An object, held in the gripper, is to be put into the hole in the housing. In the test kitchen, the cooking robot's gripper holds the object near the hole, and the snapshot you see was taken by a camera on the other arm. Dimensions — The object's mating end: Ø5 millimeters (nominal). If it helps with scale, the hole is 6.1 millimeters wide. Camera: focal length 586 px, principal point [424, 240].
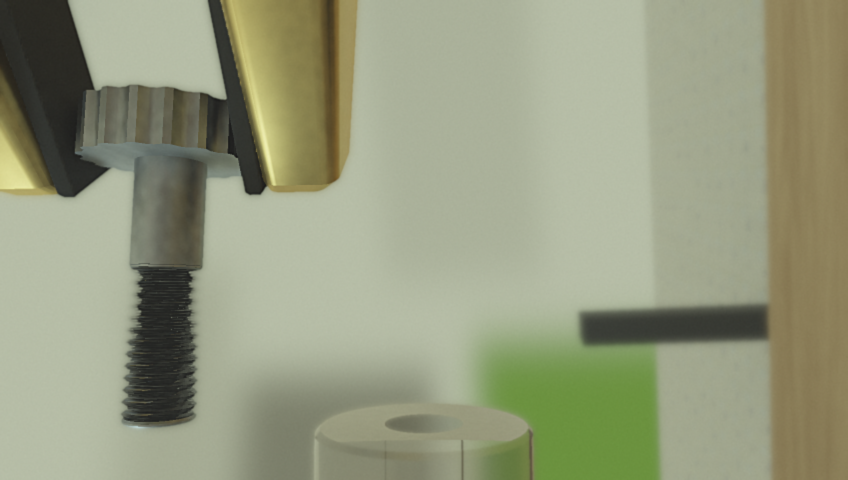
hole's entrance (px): [423, 423]
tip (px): [159, 420]
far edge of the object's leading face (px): [166, 413]
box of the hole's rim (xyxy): [384, 414, 462, 432]
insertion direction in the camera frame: [0.01, 1.00, -0.08]
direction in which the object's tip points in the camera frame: [-0.01, 1.00, -0.09]
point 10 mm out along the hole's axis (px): [423, 293]
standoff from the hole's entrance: 1.4 mm
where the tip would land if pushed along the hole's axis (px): [158, 441]
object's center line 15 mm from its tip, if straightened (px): [165, 205]
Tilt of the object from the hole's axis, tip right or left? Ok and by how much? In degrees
1 degree left
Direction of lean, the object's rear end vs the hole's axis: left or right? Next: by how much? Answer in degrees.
1 degree right
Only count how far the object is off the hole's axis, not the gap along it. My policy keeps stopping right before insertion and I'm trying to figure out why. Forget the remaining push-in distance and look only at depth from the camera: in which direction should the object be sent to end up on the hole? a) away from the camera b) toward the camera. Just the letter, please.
a
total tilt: 1 degree
